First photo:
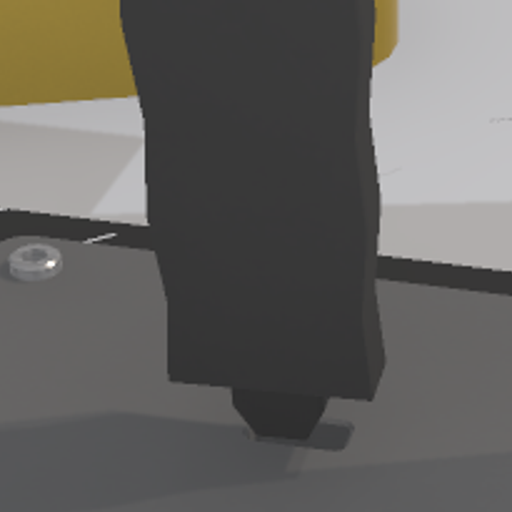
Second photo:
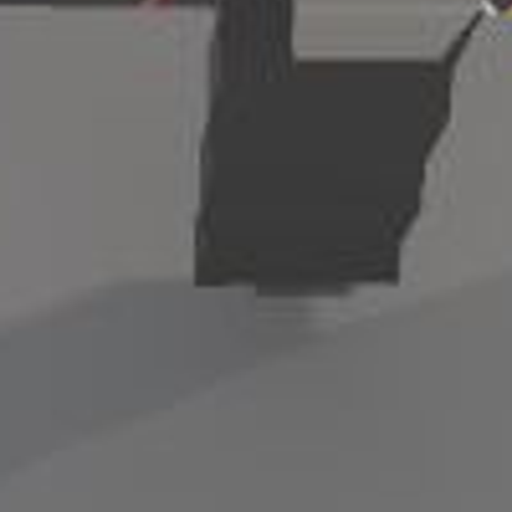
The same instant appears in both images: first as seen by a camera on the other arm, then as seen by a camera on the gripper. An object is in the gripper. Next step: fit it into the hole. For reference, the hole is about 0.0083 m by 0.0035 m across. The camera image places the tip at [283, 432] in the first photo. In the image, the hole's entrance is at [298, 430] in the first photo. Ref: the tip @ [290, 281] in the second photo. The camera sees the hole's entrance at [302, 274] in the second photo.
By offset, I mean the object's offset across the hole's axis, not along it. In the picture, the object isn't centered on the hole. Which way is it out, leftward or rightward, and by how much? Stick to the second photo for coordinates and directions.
Leftward, 0.8 mm

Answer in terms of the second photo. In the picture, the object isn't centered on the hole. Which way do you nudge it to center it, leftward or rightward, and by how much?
Rightward, 0.8 mm

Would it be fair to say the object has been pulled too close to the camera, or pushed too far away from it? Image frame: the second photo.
pulled

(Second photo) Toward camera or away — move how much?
1.0 mm away from the camera.

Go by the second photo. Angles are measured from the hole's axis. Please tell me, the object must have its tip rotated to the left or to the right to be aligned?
To the left.
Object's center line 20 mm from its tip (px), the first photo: [267, 223]
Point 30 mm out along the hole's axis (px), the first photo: [286, 105]
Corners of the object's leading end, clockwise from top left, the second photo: [264, 272], [316, 272], [316, 290], [264, 290]
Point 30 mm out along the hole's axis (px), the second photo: [346, 122]
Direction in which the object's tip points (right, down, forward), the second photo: [0.03, 0.23, 0.97]
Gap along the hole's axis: 0.2 mm
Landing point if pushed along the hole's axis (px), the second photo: [290, 282]
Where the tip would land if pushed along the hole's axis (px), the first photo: [283, 434]
